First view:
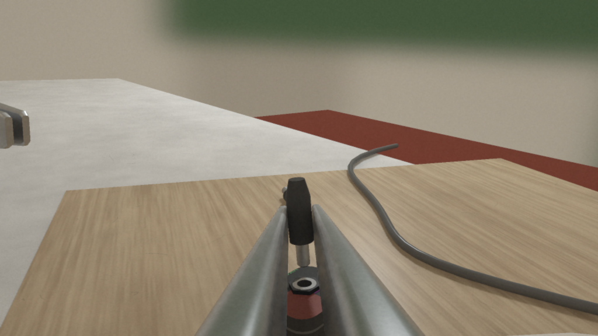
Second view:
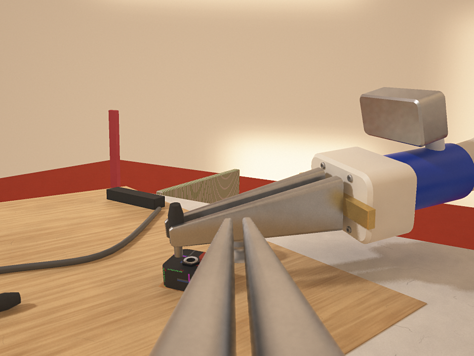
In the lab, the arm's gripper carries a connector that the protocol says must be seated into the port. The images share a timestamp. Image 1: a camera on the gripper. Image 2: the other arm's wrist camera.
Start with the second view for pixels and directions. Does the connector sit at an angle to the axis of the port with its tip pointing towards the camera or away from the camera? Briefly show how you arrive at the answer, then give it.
Tip at [178, 256]
30 mm back along its center line: [175, 214]
If it were straight, that would be at [176, 214]
The difference has a component of 0.6 px towards the camera
At about 0.6 px/mm, that's 0.6 / 0.6 = 1.0 mm
Its tail end leans asin(1.0 / 30) = 2° that way, so its tip points away from the camera
Answer: away
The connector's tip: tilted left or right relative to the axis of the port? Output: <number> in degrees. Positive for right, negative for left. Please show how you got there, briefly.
Tip at [178, 256]
30 mm back along its center line: [175, 214]
If it were straight, that would be at [176, 214]
The difference has a component of 0.3 px left
At about 1.6 px/mm, that's 0.3 / 1.6 = 0.2 mm
Its tail end leans asin(0.2 / 30) = 0° that way
Answer: 0
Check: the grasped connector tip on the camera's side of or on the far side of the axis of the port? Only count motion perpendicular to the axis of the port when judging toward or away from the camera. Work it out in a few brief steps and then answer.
The second view: tip at [178, 256], port at [190, 259]
The first view: tip at [303, 265], port at [304, 283]
Let g be the gap along the axis, d the offset away from the second view's camera, and s the offset to the right in the second view
s ≈ -7.7 mm
In the second view it looks 2.7 mm out along the axis: 0.88 g + 0.47 d + 0.01 s = 2.7
In the first view it looks 0.1 mm across the axis (right is positive): 0.97 d - 0.22 s = 0.1
Solving: g = 4.0 mm, d = -1.6 mm
Answer: camera's side
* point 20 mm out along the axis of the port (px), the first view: [302, 236]
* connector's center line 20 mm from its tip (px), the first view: [299, 219]
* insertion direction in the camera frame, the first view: [0.05, 0.97, 0.22]
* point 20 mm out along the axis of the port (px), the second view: [189, 232]
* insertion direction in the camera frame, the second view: [0.02, 0.95, 0.31]
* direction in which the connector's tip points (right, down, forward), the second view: [0.02, 0.94, 0.34]
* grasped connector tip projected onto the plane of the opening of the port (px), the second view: [179, 262]
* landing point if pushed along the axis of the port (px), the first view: [304, 274]
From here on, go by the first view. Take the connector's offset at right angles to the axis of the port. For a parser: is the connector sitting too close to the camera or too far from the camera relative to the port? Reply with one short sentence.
It is too far from the camera.
